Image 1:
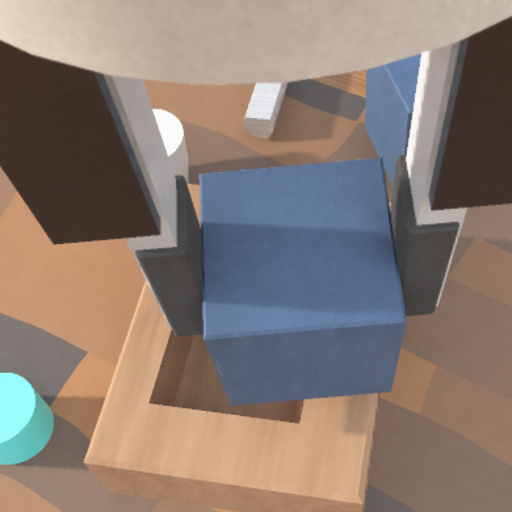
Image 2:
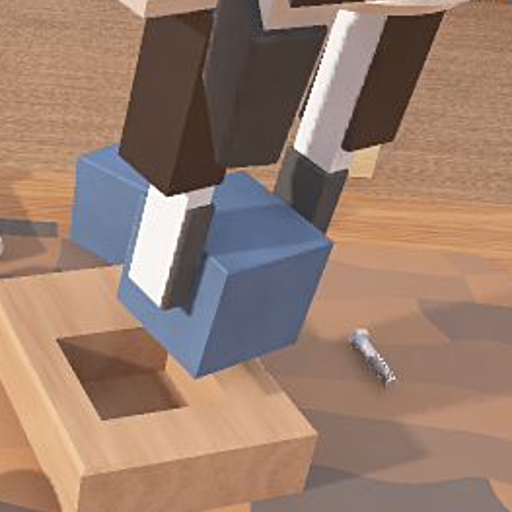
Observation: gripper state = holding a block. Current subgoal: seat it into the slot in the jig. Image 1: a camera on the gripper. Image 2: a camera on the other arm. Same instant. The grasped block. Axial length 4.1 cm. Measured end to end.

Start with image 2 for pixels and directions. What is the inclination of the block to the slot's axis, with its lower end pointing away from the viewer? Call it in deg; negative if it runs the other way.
5

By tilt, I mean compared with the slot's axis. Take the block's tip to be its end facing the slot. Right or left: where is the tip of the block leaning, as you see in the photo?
left

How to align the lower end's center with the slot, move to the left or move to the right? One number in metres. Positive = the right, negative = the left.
-0.0177

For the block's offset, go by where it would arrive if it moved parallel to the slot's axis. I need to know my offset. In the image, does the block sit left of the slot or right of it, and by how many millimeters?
Right of it, 17.7 mm

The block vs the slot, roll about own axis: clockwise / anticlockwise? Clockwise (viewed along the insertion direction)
Anticlockwise

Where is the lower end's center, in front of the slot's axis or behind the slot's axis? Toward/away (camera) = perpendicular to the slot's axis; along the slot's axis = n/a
Behind

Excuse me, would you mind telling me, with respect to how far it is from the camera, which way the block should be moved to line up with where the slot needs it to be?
Nearer the camera
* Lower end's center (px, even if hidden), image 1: [304, 327]
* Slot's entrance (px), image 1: [239, 347]
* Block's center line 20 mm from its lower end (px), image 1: [301, 290]
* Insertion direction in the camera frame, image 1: [0.05, 0.46, 0.88]
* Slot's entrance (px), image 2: [139, 368]
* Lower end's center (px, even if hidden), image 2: [204, 321]
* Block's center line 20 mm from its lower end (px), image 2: [219, 272]
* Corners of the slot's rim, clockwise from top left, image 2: [54, 338], [173, 322], [230, 399], [101, 421]
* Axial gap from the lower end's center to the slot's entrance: 0.0154 m
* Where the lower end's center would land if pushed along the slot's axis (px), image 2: [197, 360]
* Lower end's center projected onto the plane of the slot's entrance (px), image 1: [307, 357]

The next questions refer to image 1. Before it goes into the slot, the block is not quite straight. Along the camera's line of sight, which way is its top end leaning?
Toward the camera

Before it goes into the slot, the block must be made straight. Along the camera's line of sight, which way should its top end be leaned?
Away from the camera
